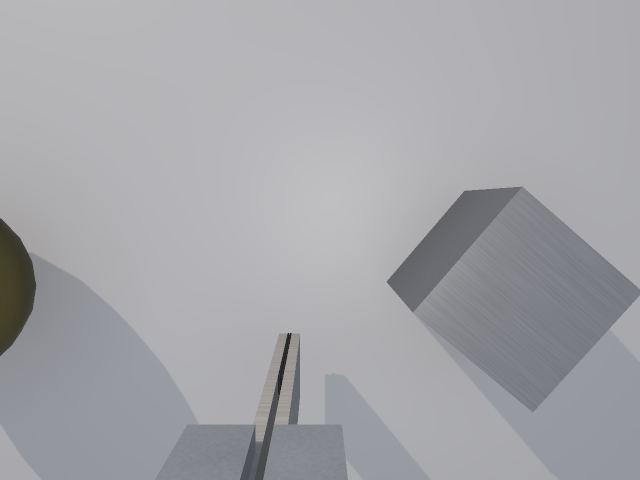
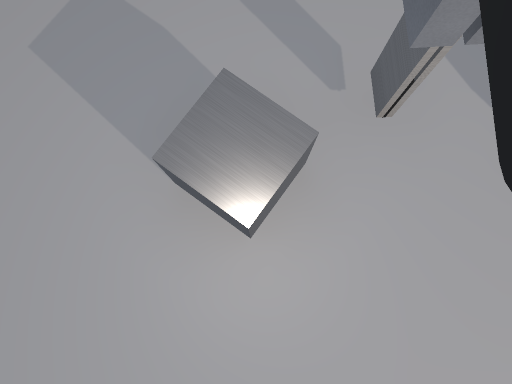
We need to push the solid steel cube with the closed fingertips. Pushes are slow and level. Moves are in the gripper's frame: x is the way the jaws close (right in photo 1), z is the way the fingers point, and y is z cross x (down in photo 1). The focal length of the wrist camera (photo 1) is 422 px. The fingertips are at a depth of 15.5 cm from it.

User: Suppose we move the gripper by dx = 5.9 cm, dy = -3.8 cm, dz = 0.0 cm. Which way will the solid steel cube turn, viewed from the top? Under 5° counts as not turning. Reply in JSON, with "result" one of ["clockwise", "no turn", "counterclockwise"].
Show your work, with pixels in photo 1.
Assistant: The push goes from (289, 363) to (453, 260).
In photo 1, it goes mostly right.
The center of mass is at (493, 286). Projected to the push's height, it's at (481, 280).
The push's line passes above the center of mass.
Pushing right, above the center of mass, turns it clockwise.
Answer: {"result": "clockwise"}

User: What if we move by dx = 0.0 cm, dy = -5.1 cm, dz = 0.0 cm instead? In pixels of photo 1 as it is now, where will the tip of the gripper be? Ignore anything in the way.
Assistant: (289, 224)
